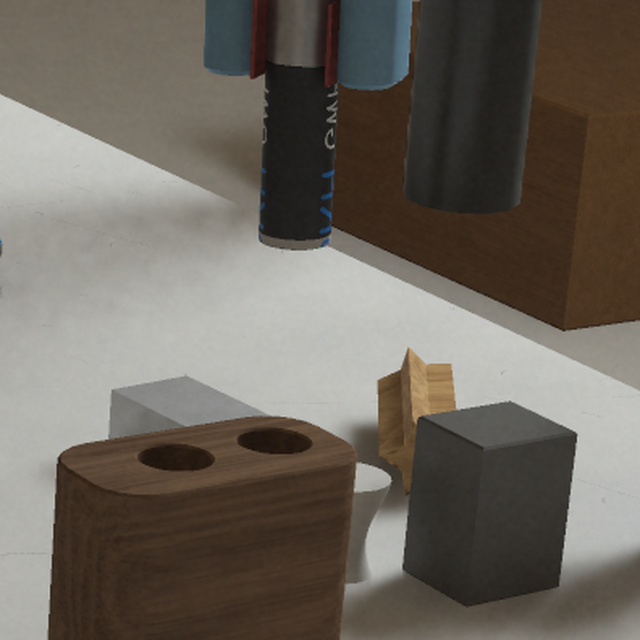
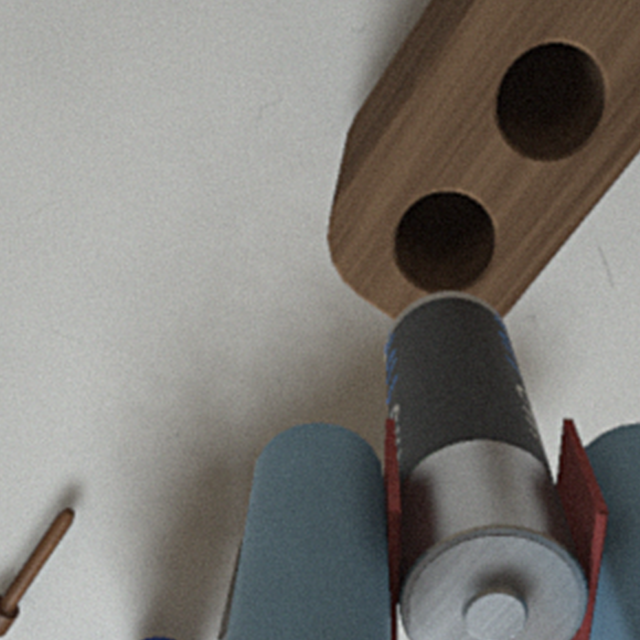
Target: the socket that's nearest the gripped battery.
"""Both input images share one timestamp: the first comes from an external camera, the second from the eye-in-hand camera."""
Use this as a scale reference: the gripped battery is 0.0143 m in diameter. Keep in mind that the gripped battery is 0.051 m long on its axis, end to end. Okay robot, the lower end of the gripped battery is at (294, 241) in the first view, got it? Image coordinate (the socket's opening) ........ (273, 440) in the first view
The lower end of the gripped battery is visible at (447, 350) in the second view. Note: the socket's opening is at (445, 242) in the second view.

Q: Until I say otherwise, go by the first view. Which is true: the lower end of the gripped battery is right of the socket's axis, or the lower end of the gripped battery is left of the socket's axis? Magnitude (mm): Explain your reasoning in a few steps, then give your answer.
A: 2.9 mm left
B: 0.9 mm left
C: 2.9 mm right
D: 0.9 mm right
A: Leading end at (294, 241), socket at (273, 440)
Gap along the axis ≈ 42.2 mm
Pushed straight in, it lands at (277, 442)
Its miss has a component of 4.5 px right
Scale that way ≈ 4.93 px/mm
Offset = 4.5 / 4.93 = 0.9 mm
So: D
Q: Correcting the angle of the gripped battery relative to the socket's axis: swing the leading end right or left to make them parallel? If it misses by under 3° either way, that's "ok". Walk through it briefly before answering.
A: Leading end at (294, 241)
30 mm back along its center line: (301, 92)
If it were straight, that would be at (306, 92)
The difference has a component of 5.5 px left
At about 5.17 px/mm, that's 5.5 / 5.17 = 1.1 mm
Its tail end leans asin(1.1 / 30) = 2° that way, so its leading end points right
So: ok
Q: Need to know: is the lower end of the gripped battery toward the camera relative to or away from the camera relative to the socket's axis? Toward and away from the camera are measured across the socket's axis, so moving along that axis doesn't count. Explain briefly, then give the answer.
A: The first view: leading end at (294, 241), socket at (273, 440)
The second view: leading end at (447, 350), socket at (445, 242)
Let g be the gap along the axis, d the offset away from the first view's camera, and s the offset to the right in the first view
s ≈ 0.9 mm
In the first view it looks 39.5 mm out along the axis: 0.94 g + 0.34 d = 39.5
In the second view it looks 11.9 mm out along the axis: 0.29 g + 0.94 d + 0.16 s = 11.9
Solving: g = 42.2 mm, d = -0.5 mm
So: toward
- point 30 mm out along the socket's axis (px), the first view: (285, 299)
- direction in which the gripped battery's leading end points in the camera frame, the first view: [-0.02, 0.94, 0.33]
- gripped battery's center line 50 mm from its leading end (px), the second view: (493, 607)
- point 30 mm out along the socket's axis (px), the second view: (452, 315)
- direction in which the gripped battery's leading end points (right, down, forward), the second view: [0.00, -0.54, 0.84]
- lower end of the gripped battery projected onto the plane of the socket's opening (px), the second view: (437, 240)
